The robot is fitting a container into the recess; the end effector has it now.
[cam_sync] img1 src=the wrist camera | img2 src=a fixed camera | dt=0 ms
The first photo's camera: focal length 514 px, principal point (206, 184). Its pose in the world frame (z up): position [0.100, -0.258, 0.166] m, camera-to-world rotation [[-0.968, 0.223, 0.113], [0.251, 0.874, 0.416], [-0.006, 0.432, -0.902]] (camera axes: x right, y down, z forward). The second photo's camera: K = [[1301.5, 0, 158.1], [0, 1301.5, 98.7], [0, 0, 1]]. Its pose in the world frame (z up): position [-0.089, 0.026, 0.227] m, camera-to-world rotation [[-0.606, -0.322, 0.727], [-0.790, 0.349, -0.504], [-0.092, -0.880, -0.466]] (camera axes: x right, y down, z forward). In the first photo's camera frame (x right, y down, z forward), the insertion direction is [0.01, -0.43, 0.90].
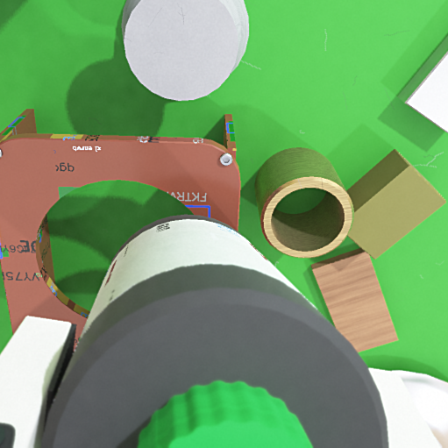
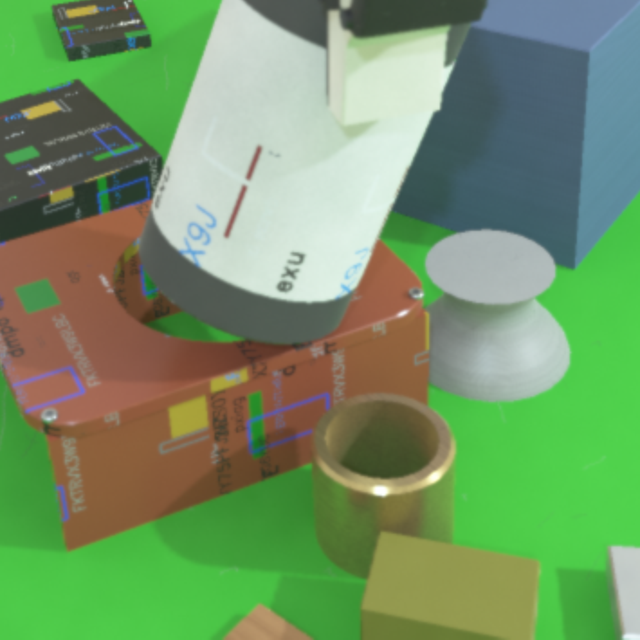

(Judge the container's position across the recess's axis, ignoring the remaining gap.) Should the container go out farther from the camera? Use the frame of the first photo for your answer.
No

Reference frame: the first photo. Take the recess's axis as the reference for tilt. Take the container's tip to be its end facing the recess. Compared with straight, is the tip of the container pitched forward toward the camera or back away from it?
The tip is pitched back away from the camera.

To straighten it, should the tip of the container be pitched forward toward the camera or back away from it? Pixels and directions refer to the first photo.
The tip should be pitched forward toward the camera.

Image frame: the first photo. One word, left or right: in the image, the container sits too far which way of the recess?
right

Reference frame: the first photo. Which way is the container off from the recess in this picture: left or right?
right

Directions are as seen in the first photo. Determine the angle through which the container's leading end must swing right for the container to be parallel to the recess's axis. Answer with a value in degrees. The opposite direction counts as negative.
2
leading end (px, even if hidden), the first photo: (186, 295)
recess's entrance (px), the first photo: (123, 259)
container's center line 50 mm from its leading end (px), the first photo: (197, 349)
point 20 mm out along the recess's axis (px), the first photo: (114, 292)
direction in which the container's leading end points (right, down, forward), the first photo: [-0.10, -0.07, 0.99]
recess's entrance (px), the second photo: (224, 270)
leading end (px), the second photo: (239, 280)
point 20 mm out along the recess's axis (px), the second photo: (219, 212)
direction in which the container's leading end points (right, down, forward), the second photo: [-0.29, 0.87, 0.40]
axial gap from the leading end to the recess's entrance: 13.7 mm
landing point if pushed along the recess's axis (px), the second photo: (242, 321)
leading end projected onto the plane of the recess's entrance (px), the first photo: (188, 272)
